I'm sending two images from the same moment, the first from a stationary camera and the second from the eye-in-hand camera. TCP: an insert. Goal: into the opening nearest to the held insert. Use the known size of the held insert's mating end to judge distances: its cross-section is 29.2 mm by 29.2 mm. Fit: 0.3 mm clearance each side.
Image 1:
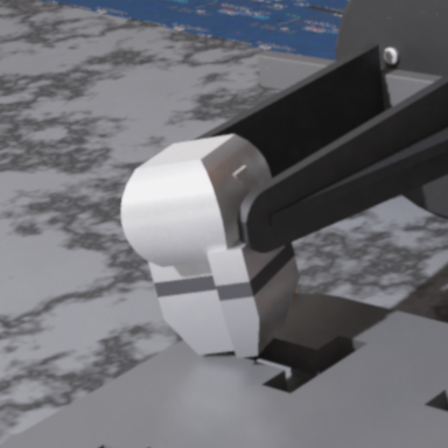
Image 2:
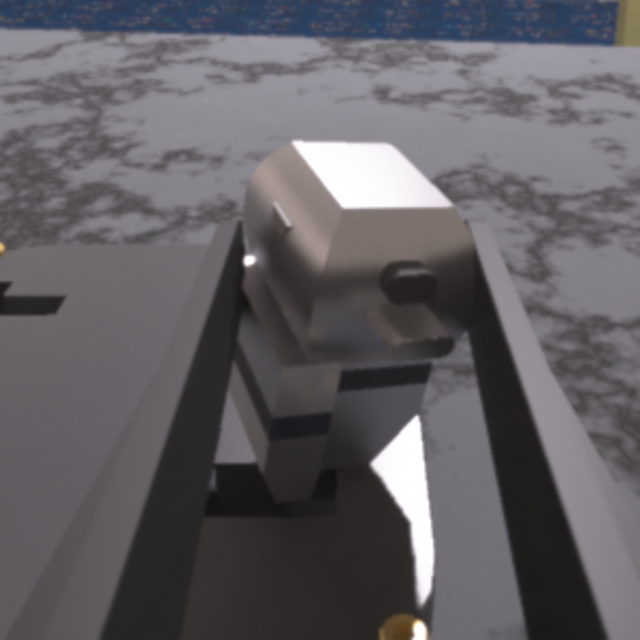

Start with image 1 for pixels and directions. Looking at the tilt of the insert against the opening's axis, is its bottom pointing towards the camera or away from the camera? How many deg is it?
8° towards
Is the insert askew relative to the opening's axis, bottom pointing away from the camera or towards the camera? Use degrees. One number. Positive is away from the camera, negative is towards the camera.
-8
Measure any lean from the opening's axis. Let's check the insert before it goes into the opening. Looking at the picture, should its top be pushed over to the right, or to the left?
Right
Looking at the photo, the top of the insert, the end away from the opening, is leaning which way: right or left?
left
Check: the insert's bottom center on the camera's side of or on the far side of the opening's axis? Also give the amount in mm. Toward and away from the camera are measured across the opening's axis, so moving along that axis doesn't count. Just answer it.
4.1 mm to the far side
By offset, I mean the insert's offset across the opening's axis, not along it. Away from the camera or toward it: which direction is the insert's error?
Away from the camera.
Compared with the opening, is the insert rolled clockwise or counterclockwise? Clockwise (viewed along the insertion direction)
Counterclockwise
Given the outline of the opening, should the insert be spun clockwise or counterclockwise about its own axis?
Clockwise
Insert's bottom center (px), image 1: x=237, y=345
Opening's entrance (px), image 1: x=284, y=354
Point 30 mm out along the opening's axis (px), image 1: x=271, y=244
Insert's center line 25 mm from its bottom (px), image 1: x=212, y=251
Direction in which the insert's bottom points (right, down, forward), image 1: [0.21, 0.95, 0.24]
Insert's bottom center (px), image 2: x=312, y=455
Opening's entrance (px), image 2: x=243, y=488
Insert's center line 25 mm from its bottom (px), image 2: x=339, y=324
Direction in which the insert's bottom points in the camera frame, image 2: [-0.18, 0.93, 0.32]
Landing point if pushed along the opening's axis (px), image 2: x=313, y=466
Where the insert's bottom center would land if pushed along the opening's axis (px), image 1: x=238, y=353
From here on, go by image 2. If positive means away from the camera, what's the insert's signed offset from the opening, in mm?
+3.9 mm
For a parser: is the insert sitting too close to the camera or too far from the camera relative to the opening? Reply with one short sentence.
It is too far from the camera.
